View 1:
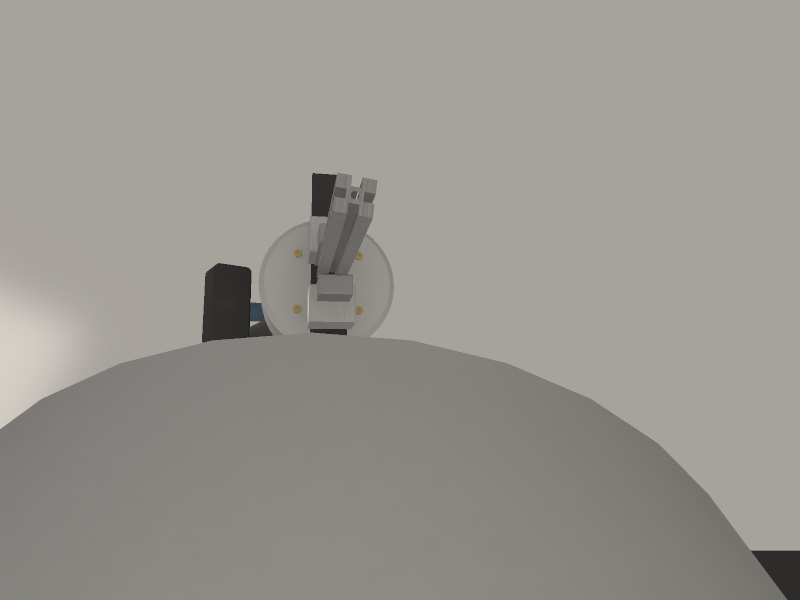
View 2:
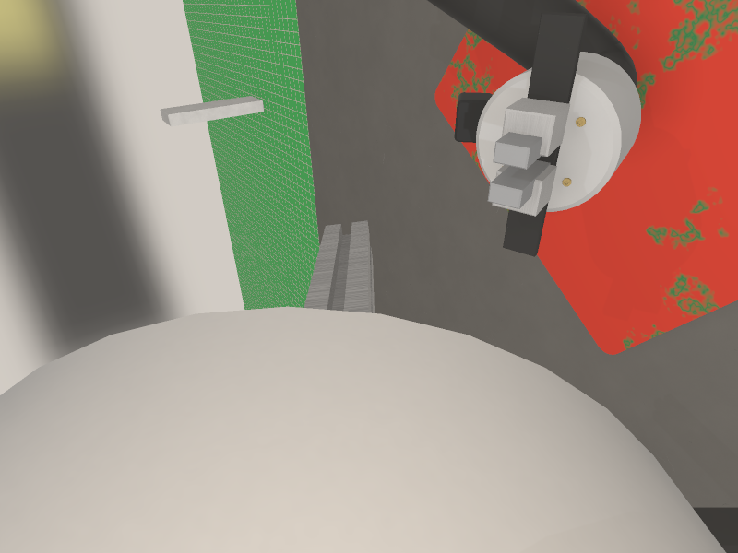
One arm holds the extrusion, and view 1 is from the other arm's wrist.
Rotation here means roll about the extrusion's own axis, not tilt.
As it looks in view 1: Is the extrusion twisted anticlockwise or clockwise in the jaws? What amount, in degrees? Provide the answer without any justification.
clockwise, 7°
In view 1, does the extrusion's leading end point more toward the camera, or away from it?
toward
